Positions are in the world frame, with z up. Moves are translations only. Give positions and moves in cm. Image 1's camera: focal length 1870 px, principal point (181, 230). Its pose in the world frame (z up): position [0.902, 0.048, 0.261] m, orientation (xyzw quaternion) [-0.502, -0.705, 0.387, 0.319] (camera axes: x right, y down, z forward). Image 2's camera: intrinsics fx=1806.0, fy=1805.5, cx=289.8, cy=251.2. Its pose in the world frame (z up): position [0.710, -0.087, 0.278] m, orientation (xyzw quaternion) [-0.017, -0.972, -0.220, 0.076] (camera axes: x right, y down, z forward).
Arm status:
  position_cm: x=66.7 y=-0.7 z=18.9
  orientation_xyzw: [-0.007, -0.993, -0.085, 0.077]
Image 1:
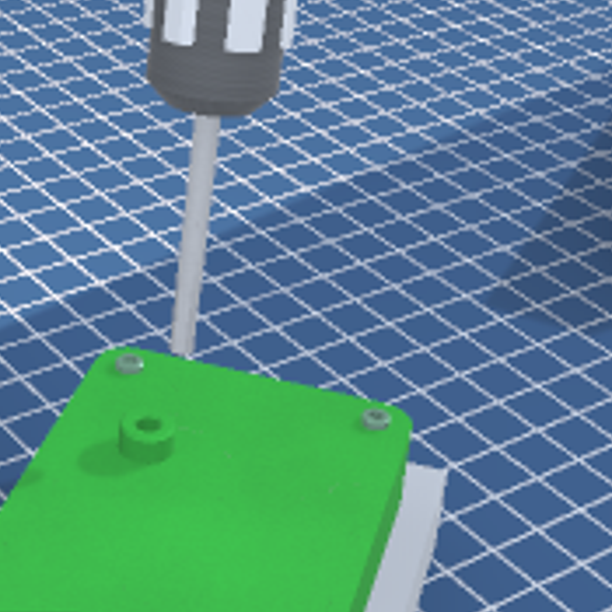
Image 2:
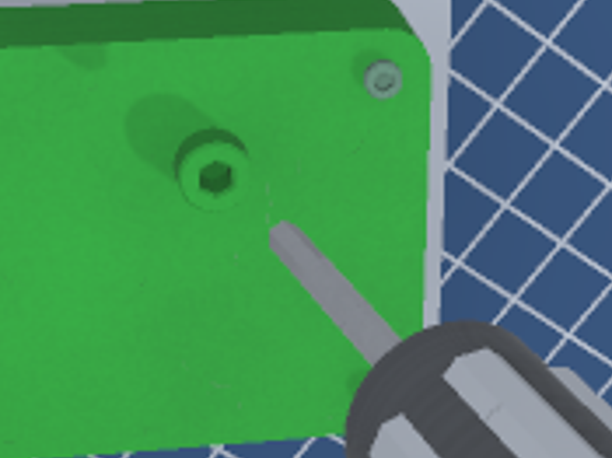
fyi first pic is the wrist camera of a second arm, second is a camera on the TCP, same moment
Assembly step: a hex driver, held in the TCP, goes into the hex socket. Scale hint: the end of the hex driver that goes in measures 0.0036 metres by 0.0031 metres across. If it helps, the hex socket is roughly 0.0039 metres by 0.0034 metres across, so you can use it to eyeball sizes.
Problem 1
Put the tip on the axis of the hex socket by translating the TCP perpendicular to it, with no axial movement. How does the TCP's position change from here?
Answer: x=0.6 y=-0.3 z=0.0
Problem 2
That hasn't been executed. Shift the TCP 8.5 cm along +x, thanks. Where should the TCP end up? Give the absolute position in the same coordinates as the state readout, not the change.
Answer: x=75.2 y=-0.7 z=18.9
